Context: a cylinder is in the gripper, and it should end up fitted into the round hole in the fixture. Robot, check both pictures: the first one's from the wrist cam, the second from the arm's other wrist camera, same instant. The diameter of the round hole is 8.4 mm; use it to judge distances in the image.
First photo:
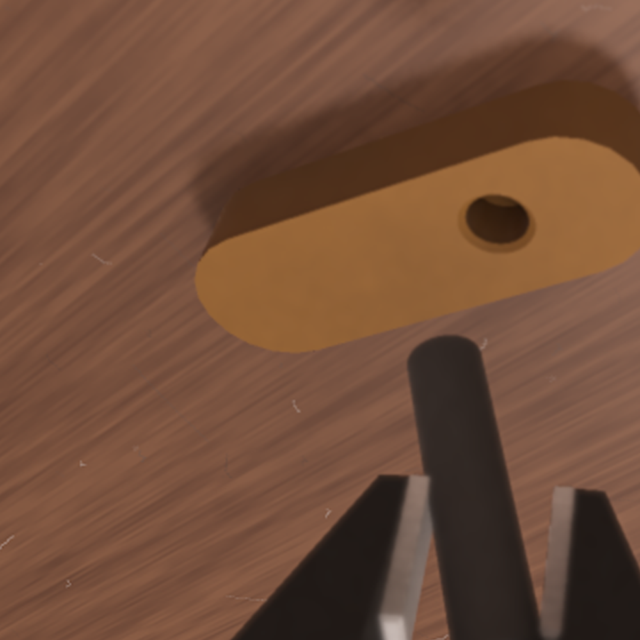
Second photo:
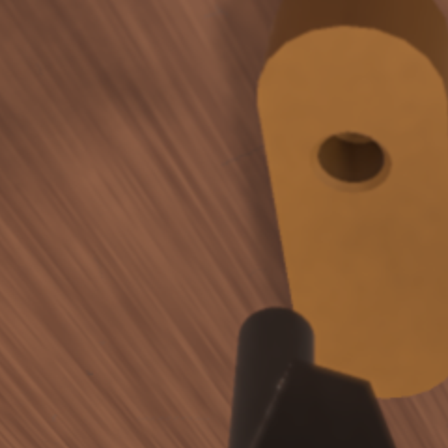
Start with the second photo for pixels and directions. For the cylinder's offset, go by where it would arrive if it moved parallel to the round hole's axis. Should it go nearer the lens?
Yes
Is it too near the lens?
No
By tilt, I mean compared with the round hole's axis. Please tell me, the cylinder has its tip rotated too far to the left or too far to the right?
Too far to the left.
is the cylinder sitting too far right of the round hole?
no
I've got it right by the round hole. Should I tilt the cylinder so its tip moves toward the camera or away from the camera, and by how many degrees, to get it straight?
Tip toward the camera, 16°
